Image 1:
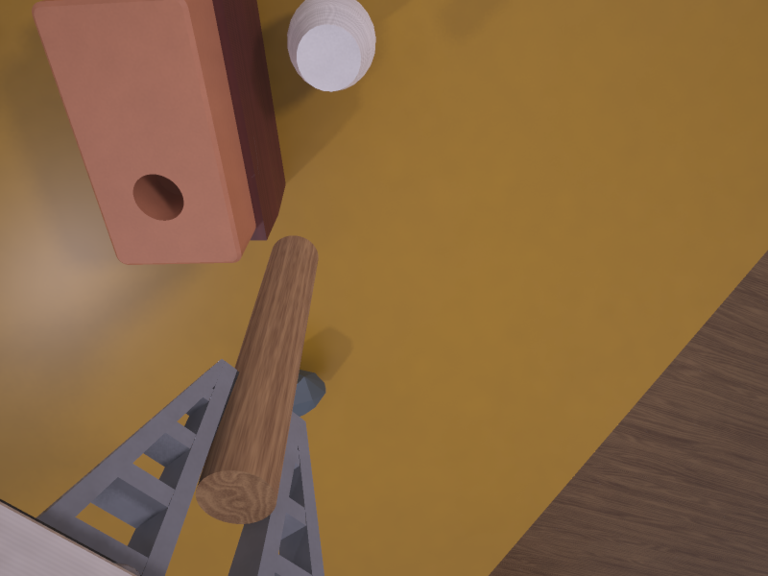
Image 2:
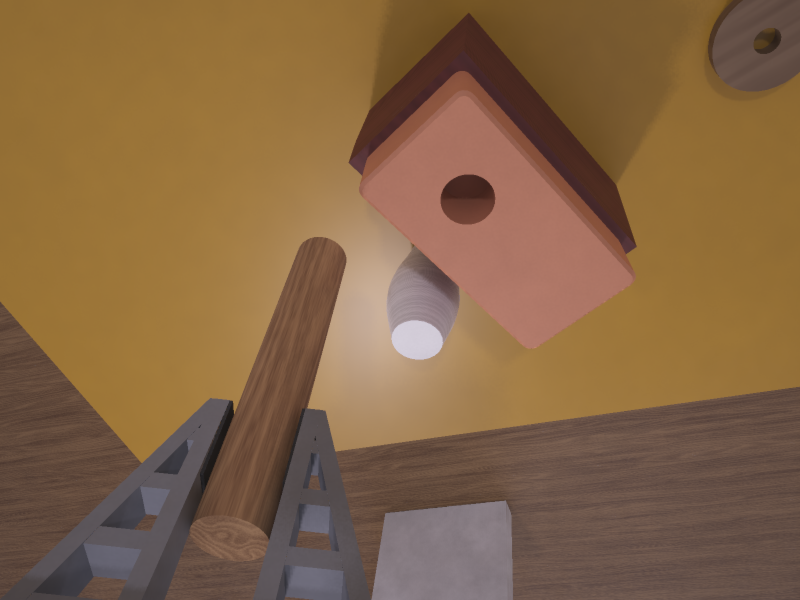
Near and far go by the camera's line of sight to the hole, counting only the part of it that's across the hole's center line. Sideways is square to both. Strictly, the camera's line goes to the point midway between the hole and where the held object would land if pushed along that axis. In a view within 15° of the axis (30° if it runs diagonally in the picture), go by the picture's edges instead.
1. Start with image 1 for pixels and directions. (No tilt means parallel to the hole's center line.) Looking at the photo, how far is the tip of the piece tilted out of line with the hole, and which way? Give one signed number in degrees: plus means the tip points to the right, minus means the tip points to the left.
-2°
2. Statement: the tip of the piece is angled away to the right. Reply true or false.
false
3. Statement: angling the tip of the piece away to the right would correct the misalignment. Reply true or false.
true
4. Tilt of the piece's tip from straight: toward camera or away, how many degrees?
Away, 4°
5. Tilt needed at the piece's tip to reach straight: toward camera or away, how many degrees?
Toward, 4°
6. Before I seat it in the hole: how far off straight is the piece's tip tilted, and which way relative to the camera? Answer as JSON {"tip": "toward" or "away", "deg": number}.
{"tip": "away", "deg": 4}
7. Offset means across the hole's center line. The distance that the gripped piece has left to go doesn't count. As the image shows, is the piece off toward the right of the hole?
Yes
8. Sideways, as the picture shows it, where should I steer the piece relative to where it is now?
Further left
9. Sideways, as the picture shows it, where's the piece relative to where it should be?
Too far right
